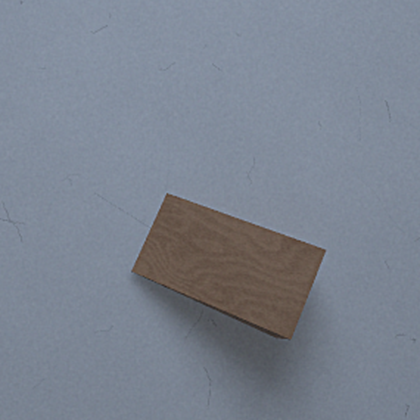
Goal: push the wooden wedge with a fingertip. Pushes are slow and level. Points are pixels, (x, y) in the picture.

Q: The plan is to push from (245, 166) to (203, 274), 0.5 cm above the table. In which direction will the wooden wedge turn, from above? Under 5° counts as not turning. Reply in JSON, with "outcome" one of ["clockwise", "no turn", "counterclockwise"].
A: {"outcome": "counterclockwise"}
